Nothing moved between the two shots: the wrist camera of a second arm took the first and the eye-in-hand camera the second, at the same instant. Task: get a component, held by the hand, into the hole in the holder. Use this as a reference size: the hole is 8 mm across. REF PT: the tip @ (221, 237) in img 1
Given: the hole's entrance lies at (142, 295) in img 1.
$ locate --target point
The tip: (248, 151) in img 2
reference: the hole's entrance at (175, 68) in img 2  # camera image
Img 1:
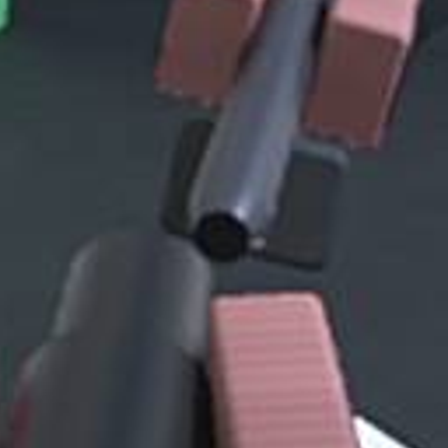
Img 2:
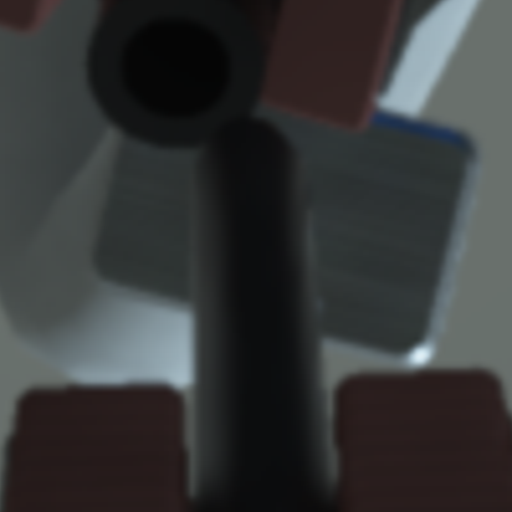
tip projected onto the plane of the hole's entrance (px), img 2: (258, 79)
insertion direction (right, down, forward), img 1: [-0.13, 0.38, -0.91]
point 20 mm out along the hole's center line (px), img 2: (150, 193)
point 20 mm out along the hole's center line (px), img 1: (164, 189)
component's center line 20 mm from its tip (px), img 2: (254, 290)
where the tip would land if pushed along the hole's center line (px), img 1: (211, 303)
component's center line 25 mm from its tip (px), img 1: (257, 126)
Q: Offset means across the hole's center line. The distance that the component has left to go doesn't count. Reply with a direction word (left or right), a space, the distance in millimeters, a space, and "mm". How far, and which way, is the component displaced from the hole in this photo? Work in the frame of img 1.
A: right 6 mm
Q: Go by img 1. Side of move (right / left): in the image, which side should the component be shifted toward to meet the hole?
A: Left
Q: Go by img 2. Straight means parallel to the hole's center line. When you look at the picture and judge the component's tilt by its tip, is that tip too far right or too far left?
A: The tip is too far left.
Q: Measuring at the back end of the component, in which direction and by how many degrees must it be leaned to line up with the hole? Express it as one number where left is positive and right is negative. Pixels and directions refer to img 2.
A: +4°
